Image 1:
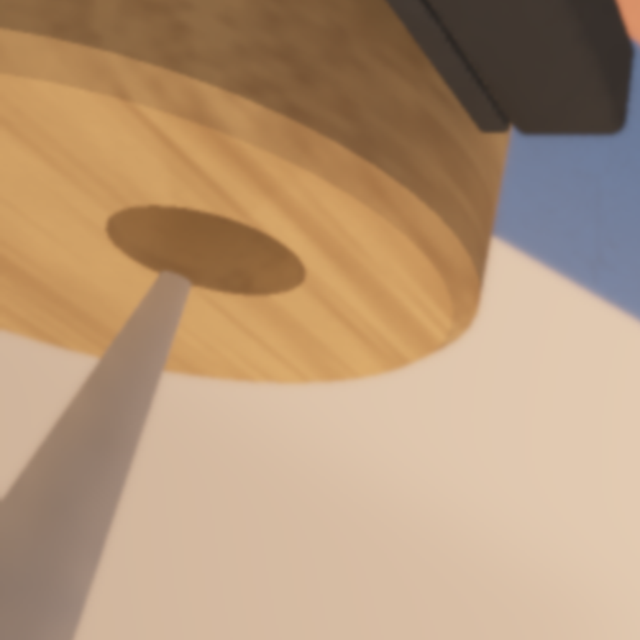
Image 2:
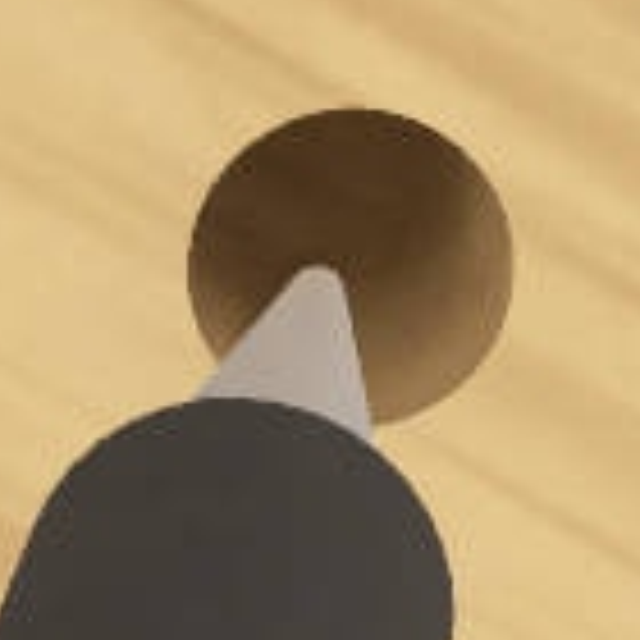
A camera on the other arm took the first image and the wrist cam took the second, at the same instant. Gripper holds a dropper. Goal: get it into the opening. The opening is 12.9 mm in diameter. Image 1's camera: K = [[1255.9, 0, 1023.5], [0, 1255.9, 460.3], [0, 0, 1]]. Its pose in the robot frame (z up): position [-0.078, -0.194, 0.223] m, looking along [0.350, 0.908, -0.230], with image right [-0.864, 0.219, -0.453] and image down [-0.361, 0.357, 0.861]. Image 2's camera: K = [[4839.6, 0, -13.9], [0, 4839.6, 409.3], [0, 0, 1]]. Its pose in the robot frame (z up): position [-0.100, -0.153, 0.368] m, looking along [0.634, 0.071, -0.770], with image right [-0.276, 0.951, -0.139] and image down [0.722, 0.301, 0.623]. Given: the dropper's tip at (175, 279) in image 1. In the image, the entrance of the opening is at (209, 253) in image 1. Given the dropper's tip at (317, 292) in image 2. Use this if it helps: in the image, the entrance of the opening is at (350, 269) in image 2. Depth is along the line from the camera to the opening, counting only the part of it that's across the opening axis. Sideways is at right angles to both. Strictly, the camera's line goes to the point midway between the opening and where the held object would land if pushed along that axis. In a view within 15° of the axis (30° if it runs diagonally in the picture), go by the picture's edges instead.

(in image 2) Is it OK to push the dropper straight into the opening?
Not yet. Swing the dropper's rear end 7° right and 3° up in the image, pivoting on its tip. Move the dropper 1.5 mm right. Then slide it straight in.
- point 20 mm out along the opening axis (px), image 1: (139, 503)
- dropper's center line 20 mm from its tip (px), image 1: (50, 528)
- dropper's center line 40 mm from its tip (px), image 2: (234, 612)
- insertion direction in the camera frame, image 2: [0.00, -0.21, 0.98]
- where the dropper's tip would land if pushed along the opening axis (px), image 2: (312, 278)
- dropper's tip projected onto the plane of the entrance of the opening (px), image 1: (185, 245)

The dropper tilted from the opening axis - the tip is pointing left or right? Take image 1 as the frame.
right

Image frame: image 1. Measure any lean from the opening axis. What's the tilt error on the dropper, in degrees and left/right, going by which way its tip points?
8° right
